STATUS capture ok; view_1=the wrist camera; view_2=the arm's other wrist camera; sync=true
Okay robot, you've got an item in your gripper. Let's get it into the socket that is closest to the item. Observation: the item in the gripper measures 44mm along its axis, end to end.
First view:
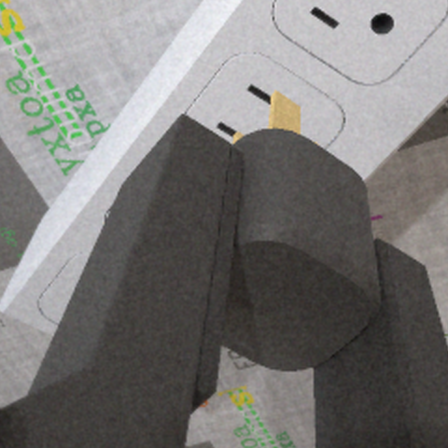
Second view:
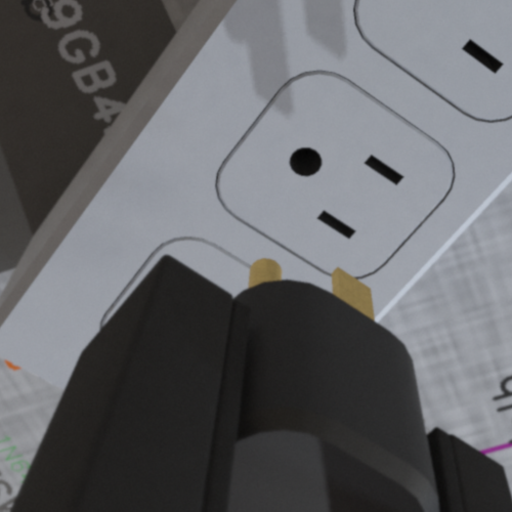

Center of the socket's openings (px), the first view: [262, 124]
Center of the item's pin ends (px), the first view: [286, 133]
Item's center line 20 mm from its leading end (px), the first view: [283, 198]
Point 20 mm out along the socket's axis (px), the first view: [258, 177]
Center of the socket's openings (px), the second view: [334, 181]
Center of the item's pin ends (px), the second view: [297, 290]
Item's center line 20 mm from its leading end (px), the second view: [297, 378]
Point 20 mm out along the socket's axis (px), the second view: [337, 247]
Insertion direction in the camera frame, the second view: [-0.01, -0.43, 0.90]
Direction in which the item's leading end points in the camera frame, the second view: [-0.03, -0.42, 0.91]
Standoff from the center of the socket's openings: 17.4 mm
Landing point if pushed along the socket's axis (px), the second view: [299, 230]
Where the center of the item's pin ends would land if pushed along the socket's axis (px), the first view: [287, 90]
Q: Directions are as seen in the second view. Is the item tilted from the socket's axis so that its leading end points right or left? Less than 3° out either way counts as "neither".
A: neither
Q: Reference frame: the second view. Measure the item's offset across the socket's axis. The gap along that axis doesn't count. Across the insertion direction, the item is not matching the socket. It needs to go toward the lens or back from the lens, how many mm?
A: Toward the lens, 9.2 mm.
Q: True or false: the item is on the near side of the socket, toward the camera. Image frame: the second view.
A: False
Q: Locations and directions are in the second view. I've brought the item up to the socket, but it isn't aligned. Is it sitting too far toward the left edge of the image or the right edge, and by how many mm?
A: The left edge, 5.8 mm
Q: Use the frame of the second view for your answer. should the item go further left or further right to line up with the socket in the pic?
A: further right
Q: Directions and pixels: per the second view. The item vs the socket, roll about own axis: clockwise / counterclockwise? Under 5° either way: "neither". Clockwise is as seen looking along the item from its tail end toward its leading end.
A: neither
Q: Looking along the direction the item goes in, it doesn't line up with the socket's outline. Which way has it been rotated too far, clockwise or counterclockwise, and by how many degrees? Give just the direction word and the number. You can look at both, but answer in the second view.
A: clockwise 2
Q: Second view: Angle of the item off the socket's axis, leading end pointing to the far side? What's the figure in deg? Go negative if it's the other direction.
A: 1
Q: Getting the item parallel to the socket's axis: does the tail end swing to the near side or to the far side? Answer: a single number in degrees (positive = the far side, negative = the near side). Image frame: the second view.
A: 1
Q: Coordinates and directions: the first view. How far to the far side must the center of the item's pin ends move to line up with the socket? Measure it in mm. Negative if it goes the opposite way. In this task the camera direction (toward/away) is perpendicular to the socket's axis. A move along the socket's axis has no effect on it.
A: 9.5
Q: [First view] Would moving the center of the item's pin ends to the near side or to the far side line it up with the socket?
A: Far side
